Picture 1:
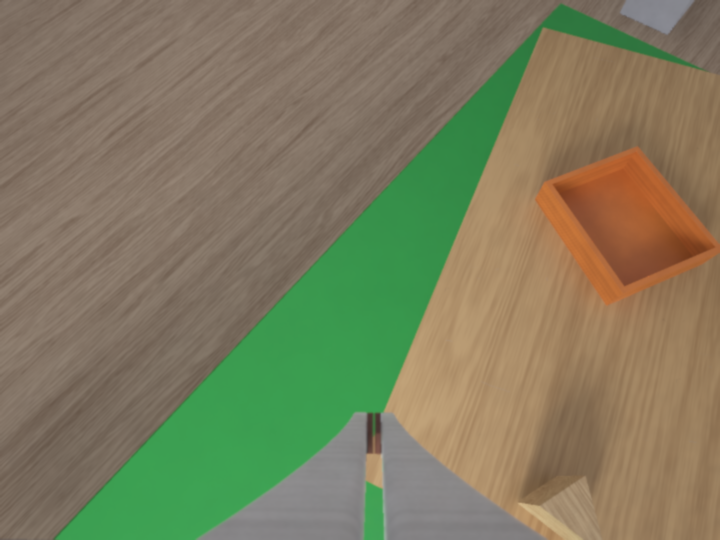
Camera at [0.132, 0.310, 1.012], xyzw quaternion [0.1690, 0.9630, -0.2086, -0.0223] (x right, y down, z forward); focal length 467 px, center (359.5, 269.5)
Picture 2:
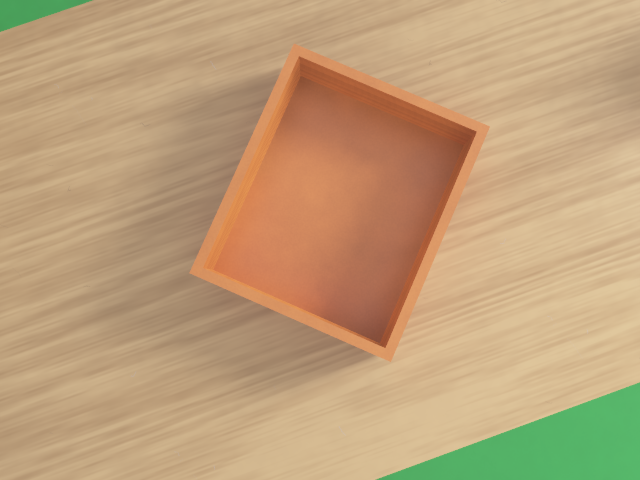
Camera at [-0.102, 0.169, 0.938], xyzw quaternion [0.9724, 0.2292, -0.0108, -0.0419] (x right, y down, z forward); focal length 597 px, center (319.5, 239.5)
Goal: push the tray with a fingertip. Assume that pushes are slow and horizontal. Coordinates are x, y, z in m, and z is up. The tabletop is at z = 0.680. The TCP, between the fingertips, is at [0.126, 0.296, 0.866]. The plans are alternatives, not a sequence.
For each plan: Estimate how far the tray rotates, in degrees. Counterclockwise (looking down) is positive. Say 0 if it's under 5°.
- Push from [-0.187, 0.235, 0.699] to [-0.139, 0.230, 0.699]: -12
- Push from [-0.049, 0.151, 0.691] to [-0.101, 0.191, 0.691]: -13
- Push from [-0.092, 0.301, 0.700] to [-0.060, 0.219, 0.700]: -28
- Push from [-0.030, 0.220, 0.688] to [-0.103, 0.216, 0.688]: 13
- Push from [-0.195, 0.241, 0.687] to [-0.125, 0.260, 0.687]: -26
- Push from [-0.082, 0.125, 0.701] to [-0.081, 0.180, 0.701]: 15
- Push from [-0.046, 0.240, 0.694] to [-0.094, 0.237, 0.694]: 17
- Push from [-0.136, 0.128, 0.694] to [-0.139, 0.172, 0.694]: -15
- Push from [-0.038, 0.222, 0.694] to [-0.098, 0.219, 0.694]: 13
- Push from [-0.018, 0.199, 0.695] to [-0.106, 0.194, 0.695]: -13
